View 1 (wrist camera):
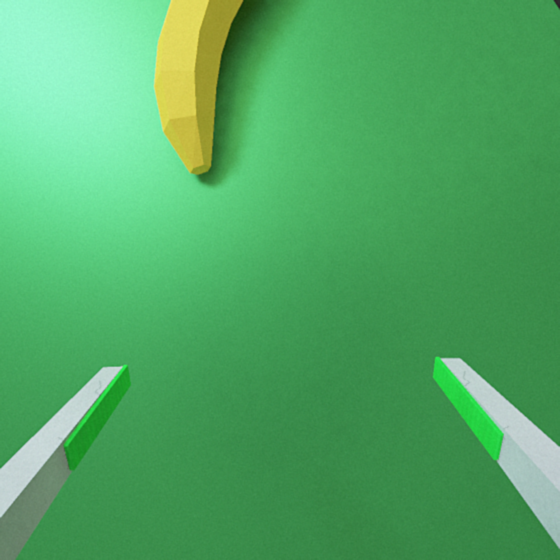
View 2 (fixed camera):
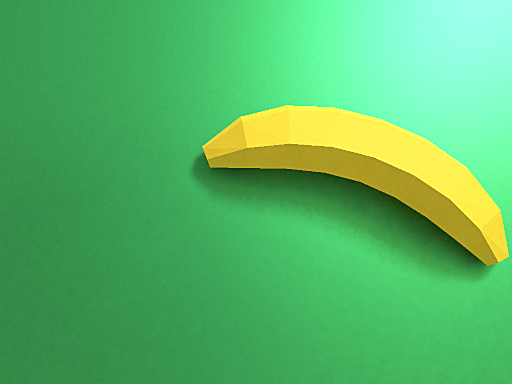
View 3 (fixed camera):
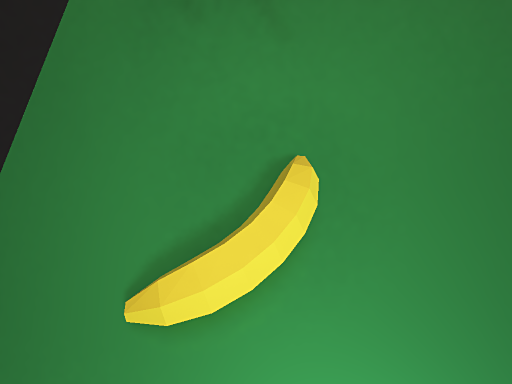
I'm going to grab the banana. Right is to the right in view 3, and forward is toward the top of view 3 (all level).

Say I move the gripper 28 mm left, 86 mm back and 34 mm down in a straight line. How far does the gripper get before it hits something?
All the way
